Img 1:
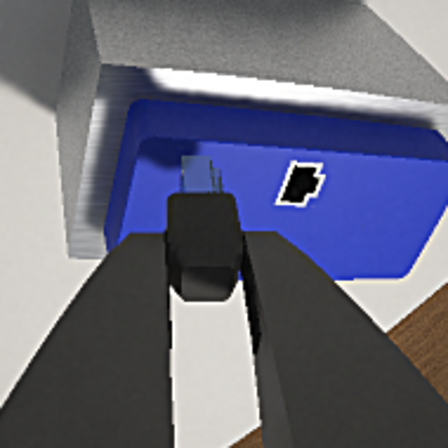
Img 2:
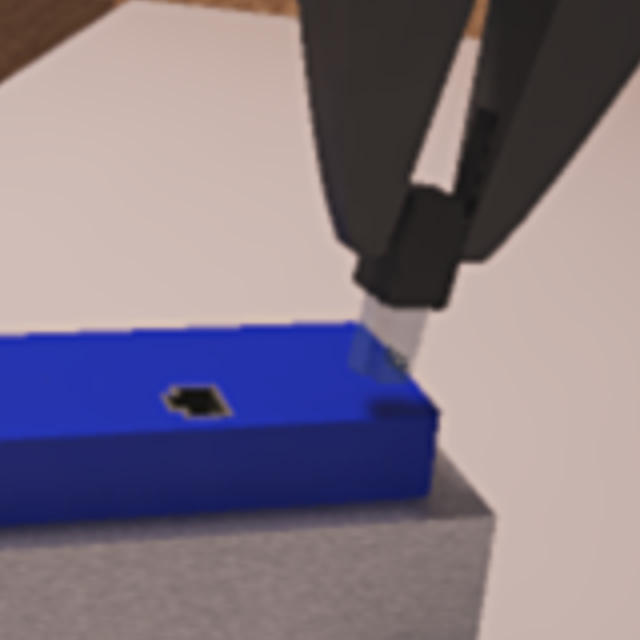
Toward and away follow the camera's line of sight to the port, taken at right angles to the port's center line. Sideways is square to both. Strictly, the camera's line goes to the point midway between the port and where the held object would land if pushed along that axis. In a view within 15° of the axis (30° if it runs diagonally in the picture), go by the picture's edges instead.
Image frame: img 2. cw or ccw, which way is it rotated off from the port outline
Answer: ccw
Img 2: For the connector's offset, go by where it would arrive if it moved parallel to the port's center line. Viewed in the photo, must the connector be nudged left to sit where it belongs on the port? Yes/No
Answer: Yes
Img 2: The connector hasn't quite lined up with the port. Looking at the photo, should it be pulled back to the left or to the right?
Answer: It should be pulled back to the left.
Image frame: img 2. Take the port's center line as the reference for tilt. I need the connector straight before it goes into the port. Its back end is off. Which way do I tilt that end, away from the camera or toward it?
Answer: Toward the camera.
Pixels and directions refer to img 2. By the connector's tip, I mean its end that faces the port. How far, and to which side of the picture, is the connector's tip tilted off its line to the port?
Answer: 8° to the left
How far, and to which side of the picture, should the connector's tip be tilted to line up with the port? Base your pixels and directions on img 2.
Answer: 8° to the right
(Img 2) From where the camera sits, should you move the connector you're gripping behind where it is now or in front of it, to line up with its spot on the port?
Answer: In front
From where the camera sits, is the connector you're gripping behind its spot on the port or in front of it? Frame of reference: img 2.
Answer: Behind
